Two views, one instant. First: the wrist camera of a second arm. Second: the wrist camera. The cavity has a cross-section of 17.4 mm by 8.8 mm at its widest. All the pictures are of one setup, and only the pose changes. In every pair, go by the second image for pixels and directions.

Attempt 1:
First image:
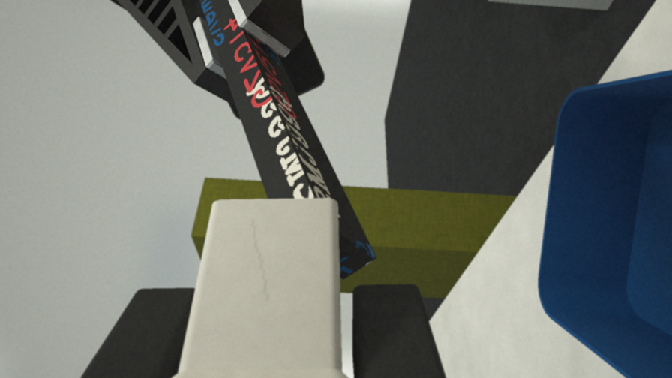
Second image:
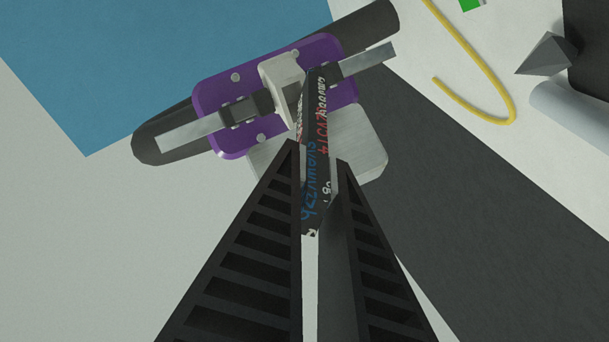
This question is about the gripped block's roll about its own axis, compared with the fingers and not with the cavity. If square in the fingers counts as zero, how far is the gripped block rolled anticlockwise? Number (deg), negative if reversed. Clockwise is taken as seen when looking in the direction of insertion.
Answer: 10

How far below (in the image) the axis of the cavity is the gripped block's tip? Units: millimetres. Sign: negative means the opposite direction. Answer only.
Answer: -6.8

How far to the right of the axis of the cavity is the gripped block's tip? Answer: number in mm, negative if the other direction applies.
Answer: 5.0
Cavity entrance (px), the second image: [297, 102]

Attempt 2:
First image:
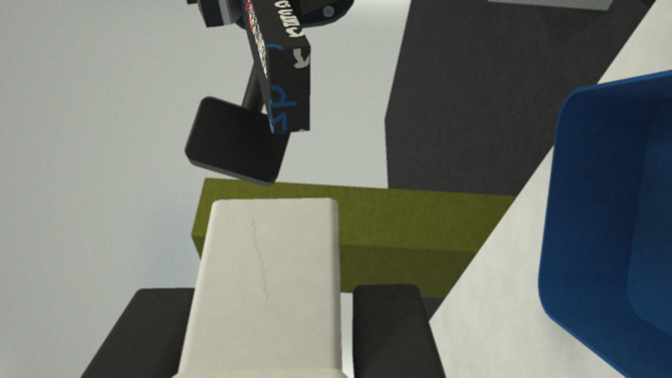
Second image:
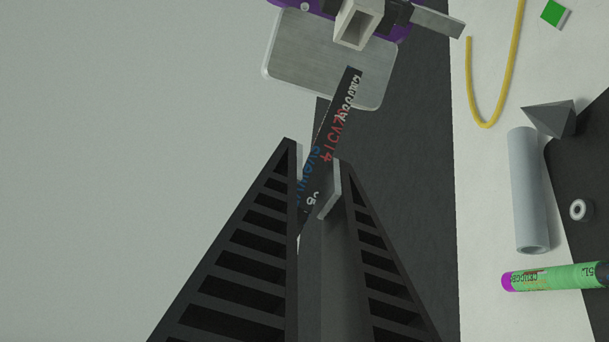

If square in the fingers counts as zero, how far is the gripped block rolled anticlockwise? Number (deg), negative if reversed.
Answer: 9

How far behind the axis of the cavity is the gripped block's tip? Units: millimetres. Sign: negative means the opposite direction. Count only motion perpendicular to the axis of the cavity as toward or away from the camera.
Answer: 4.1

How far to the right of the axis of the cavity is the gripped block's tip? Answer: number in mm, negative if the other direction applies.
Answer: -1.5
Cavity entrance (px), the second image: [357, 28]
